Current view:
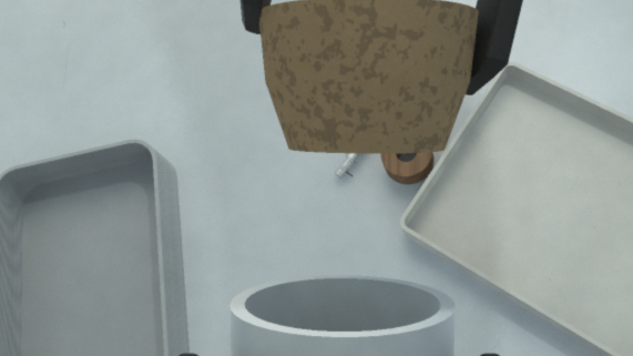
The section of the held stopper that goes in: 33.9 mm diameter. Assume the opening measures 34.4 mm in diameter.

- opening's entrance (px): (342, 301)
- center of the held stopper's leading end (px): (366, 149)
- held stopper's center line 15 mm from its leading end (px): (367, 58)
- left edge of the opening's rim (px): (245, 300)
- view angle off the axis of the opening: 74°
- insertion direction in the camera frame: [0.00, 0.99, 0.14]
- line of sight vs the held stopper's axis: 87°
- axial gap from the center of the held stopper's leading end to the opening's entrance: 26.8 mm
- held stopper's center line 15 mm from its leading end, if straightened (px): (367, 58)
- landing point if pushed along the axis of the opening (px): (365, 302)
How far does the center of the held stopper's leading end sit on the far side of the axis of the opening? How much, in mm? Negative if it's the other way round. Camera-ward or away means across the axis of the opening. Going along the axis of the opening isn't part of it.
-0.6
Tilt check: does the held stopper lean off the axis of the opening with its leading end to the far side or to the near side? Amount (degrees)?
0°
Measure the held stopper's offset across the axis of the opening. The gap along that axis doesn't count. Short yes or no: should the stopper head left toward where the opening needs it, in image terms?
Yes
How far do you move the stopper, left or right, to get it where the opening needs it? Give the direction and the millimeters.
3.9 mm left
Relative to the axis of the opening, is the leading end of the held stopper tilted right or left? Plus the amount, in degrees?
0°
